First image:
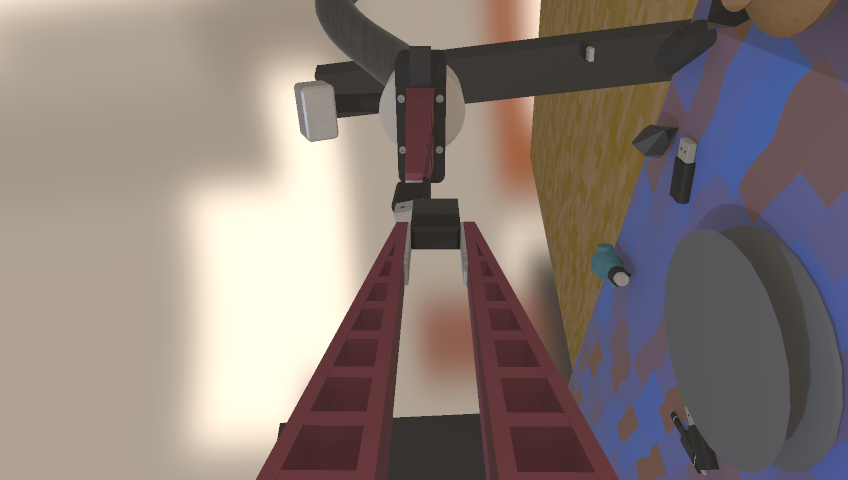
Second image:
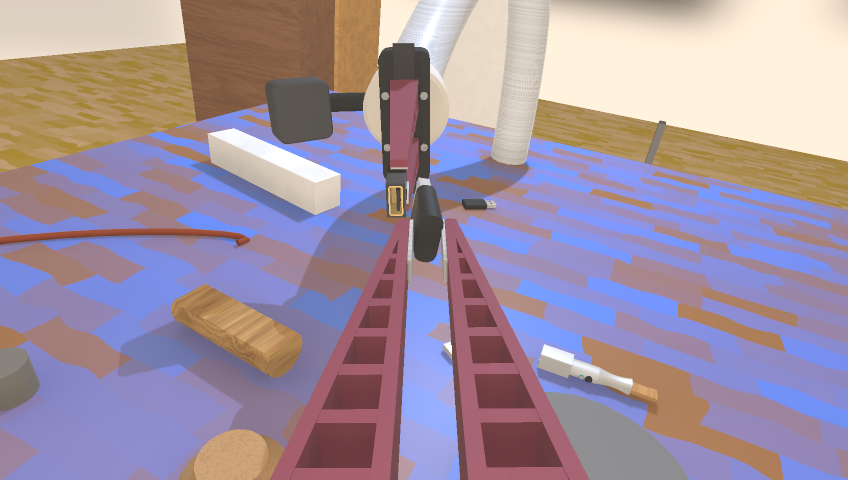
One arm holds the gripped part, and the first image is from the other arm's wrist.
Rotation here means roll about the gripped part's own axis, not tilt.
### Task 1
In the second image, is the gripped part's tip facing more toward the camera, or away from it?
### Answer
away
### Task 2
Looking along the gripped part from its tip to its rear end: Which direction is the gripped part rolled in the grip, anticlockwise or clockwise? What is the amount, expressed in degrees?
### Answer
12° anticlockwise
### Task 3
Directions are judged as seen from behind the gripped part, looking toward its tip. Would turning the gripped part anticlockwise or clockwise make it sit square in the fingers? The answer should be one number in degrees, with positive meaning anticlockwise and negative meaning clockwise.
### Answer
+12
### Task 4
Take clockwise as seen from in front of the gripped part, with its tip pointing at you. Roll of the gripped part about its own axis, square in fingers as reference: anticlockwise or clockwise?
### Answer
anticlockwise
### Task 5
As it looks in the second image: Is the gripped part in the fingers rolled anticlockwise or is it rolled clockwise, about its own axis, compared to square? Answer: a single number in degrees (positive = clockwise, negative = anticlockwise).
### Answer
+12
